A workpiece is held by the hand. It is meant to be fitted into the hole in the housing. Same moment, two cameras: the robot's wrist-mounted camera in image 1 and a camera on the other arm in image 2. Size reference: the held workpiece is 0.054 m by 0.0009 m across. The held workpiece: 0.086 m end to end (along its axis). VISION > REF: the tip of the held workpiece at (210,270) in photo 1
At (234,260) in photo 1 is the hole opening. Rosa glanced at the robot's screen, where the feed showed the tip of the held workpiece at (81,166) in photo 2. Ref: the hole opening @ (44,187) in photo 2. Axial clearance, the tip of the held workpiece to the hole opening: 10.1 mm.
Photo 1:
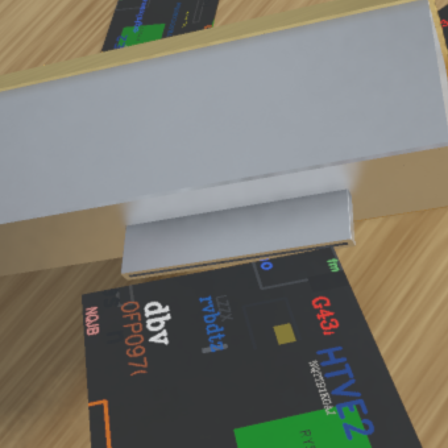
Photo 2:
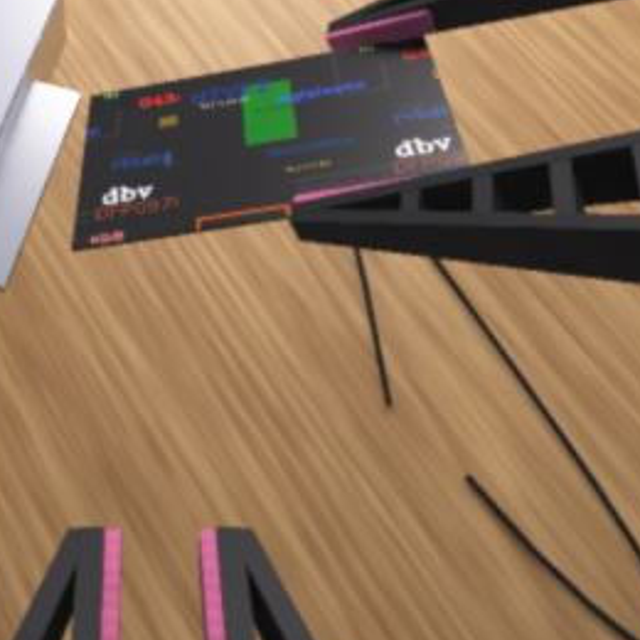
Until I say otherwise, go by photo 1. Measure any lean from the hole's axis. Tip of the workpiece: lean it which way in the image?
Right
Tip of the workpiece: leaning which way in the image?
Left
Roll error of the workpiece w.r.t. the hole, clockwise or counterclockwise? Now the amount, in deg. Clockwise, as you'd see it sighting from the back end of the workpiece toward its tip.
18° clockwise
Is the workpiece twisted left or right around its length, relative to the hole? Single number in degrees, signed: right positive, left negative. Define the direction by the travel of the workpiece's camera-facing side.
18
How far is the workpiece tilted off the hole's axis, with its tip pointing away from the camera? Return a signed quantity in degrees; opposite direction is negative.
22
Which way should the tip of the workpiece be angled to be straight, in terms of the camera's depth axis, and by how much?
Toward the camera, 22°
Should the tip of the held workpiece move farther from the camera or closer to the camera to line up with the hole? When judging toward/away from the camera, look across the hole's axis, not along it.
Farther
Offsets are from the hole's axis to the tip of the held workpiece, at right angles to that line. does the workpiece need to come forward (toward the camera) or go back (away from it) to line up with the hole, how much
back, 15.6 mm
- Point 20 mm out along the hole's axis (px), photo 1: (232,343)
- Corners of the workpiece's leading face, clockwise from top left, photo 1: (88,292), (326,247), (326,250), (88,295)
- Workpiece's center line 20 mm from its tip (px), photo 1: (228,341)
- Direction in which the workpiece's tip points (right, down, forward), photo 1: [-0.22, -0.50, 0.84]
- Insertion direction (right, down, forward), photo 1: [0.00, -0.79, 0.61]
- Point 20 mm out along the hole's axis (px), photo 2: (119,209)
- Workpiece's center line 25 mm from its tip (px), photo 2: (183,149)
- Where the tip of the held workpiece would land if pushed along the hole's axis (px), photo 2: (41,155)
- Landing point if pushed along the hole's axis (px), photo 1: (212,228)
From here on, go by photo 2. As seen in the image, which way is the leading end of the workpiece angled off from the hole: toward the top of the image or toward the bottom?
bottom
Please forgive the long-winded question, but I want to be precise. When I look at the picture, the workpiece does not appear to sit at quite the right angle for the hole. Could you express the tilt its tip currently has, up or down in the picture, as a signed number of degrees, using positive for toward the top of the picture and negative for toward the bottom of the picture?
-24°
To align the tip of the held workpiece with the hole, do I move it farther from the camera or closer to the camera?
Farther
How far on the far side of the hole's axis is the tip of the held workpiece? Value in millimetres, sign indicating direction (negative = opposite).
-14.6
